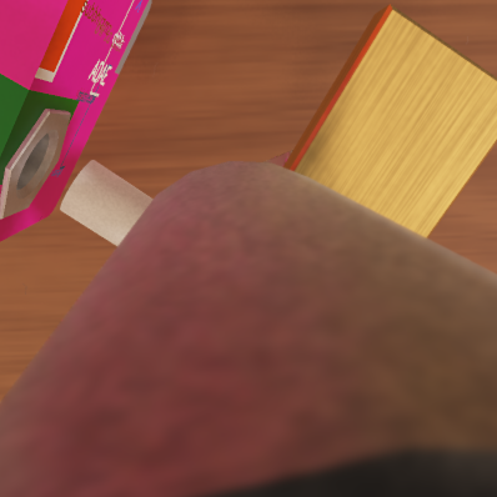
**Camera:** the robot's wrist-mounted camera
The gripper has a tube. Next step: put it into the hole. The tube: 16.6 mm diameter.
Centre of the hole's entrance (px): (38, 164)
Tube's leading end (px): (77, 185)
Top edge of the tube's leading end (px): (94, 160)
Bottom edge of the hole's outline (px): (22, 193)
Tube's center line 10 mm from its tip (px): (109, 205)
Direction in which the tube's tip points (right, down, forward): [-0.83, -0.54, -0.16]
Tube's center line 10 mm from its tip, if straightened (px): (110, 203)

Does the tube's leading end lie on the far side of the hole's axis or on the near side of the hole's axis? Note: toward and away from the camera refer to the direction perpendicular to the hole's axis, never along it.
Far side

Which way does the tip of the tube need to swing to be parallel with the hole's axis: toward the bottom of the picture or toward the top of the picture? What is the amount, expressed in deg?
4° down

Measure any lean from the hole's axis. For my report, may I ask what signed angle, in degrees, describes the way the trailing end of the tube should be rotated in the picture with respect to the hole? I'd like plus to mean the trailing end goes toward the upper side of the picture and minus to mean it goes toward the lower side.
+4°
